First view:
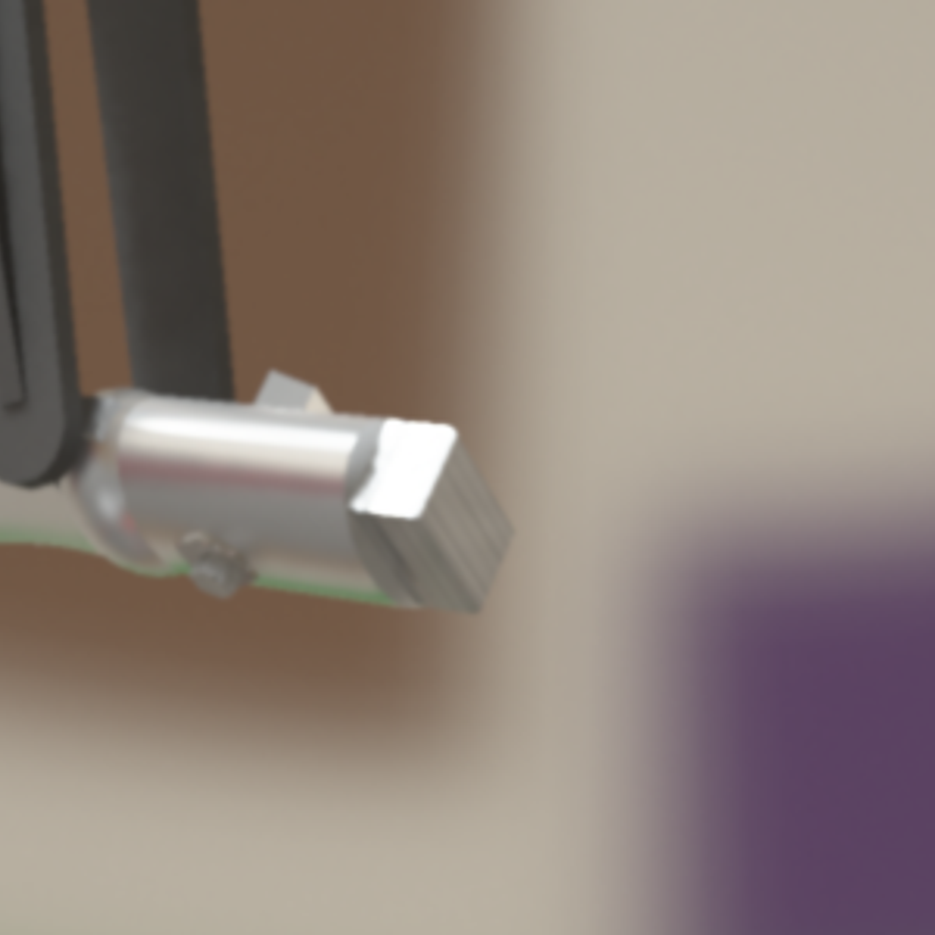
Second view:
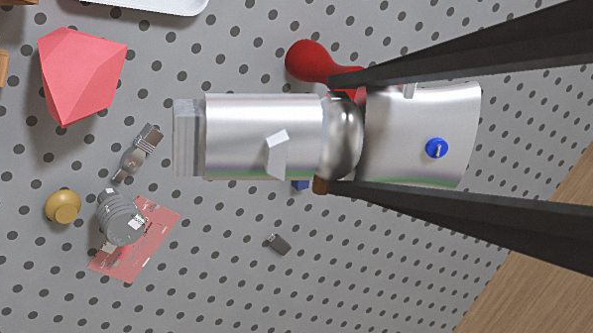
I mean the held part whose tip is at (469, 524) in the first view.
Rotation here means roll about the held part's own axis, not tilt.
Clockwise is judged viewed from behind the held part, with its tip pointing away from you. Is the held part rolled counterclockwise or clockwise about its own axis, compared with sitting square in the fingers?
Counterclockwise
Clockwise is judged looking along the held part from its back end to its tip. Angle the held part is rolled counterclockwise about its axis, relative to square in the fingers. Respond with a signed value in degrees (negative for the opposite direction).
27
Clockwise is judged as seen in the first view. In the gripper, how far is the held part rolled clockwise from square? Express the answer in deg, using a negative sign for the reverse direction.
27
